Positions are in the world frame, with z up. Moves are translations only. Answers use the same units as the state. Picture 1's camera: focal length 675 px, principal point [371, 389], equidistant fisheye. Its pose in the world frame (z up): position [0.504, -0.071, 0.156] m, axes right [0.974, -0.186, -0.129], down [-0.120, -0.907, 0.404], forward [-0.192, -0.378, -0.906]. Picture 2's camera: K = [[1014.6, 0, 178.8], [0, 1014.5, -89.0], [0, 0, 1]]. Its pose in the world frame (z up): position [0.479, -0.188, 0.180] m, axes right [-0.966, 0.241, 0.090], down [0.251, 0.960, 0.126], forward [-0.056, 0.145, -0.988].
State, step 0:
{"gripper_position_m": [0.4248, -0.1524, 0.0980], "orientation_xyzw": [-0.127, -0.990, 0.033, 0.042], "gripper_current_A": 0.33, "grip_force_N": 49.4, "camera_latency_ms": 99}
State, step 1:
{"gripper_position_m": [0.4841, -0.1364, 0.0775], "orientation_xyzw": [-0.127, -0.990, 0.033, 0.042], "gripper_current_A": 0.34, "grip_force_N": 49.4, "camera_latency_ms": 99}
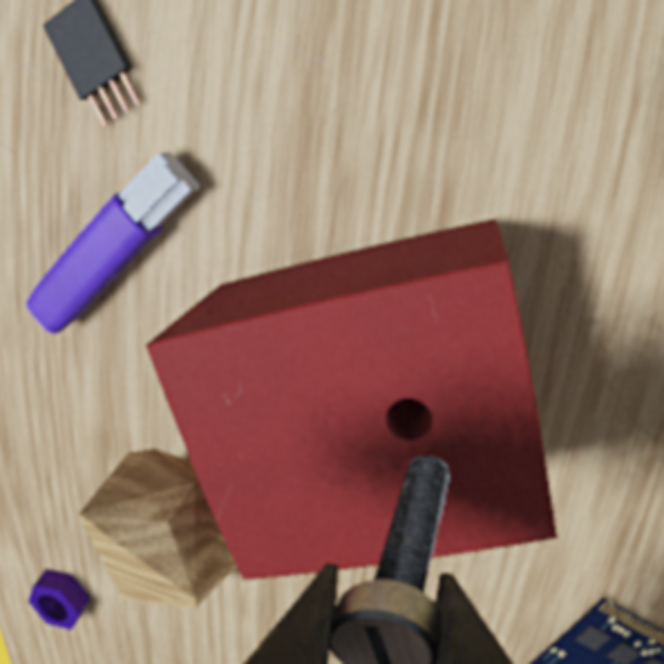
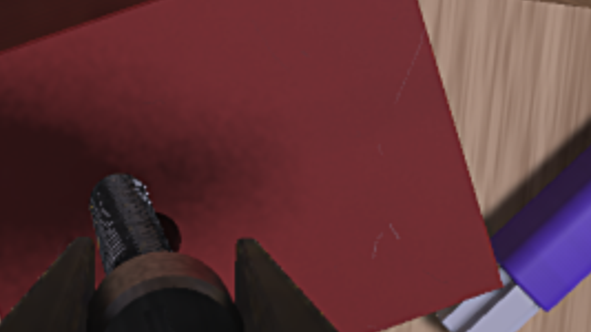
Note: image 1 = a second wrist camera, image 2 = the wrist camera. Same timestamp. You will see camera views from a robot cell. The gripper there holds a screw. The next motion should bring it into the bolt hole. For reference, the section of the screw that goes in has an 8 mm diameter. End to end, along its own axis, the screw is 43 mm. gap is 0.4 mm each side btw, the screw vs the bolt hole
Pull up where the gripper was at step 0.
[0.4248, -0.1524, 0.0980]

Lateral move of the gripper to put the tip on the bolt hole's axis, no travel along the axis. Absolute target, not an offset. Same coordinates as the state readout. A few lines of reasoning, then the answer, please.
Now at [0.4841, -0.1364, 0.0775]
Move by [-0.0025, 0.0089, 0.0000]
x: 0.4841 - 0.0025 = 0.4816
y: -0.1364 + 0.0089 = -0.1275
z: 0.0775 + 0.0000 = 0.0775
Answer: [0.4816, -0.1275, 0.0775]
